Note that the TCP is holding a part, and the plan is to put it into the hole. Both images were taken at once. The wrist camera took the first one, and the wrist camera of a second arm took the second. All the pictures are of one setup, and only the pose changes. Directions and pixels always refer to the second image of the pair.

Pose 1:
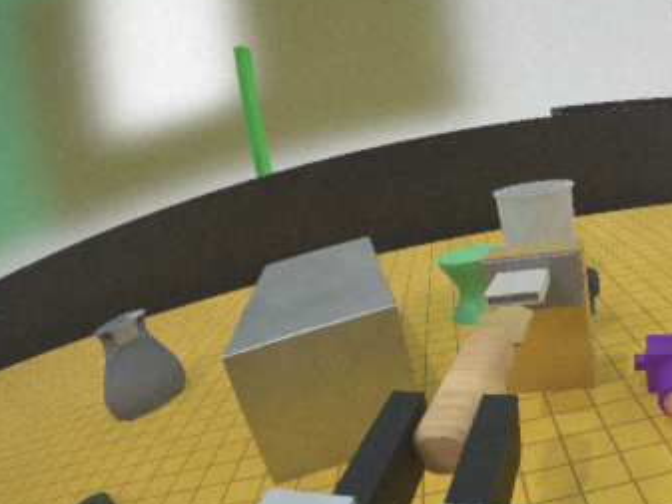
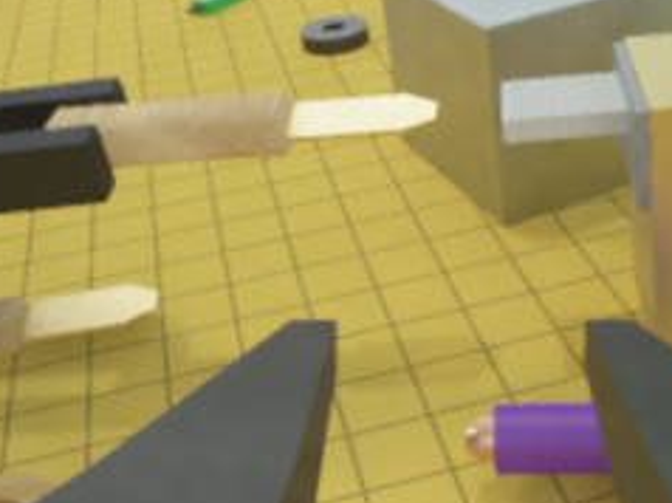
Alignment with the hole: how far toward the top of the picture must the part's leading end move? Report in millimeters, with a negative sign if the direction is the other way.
-1.4
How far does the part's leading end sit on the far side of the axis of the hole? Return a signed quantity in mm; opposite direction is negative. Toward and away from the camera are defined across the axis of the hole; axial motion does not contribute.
-3.1
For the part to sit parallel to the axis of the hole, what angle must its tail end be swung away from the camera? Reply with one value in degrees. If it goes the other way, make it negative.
0
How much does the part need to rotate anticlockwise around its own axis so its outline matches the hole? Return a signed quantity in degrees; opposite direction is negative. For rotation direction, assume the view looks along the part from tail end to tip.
1
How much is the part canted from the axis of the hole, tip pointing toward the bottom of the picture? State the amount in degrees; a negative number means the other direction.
0
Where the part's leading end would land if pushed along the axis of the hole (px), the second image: (501, 105)
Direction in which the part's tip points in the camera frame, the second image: [0.99, -0.08, -0.07]
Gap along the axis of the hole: 16.2 mm

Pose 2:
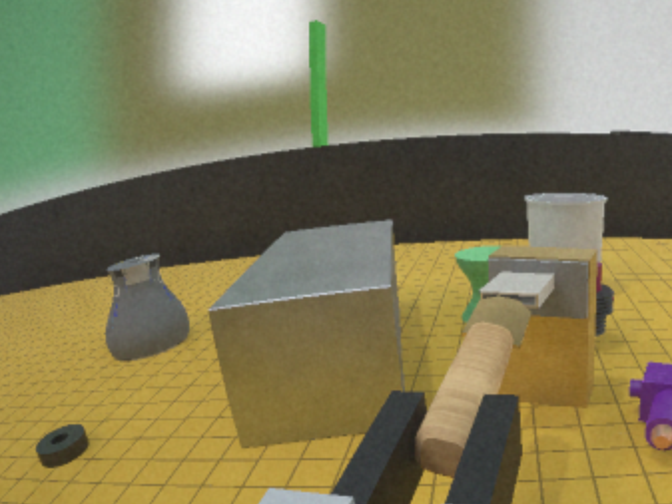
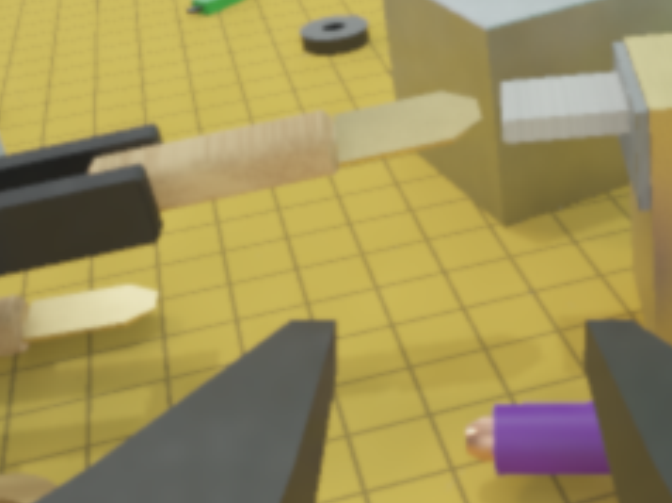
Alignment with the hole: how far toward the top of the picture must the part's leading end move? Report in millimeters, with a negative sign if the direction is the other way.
-0.9
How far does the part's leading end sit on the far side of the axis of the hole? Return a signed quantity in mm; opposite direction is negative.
-2.3
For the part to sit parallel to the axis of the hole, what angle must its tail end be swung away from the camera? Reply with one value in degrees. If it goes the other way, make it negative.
4
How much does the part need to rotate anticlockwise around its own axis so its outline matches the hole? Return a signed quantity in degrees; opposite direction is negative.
14
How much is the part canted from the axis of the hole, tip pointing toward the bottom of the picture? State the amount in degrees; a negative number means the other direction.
-7
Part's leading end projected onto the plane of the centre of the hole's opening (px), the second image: (502, 107)
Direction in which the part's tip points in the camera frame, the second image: [0.98, -0.21, 0.00]
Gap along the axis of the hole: 5.7 mm

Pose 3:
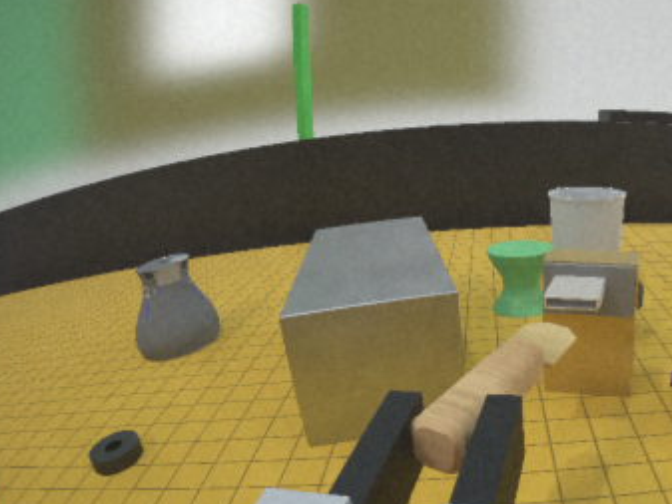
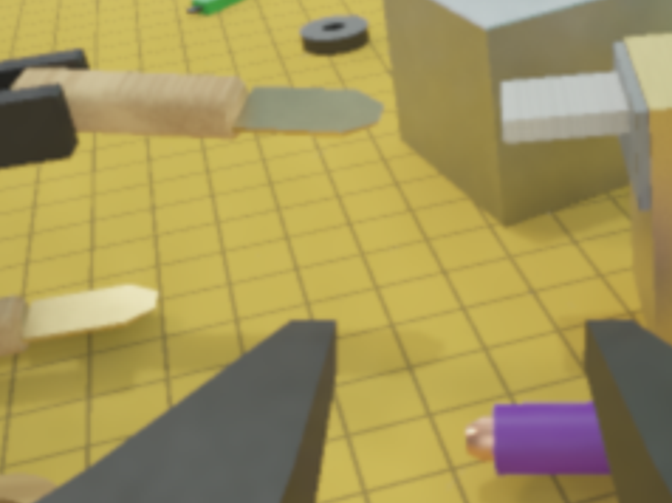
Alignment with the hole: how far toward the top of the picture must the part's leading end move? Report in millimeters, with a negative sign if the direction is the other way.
-1.9
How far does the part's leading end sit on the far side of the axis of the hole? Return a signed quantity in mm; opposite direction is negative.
-0.1
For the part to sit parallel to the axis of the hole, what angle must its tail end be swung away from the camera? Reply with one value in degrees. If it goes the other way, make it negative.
-5
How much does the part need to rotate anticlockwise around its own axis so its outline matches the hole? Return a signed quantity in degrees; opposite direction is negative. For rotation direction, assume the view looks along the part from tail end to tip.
10
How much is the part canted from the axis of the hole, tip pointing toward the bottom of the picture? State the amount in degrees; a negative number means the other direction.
7
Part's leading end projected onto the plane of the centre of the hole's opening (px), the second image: (501, 104)
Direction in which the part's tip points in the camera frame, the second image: [0.99, 0.05, -0.16]
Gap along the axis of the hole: 30.0 mm
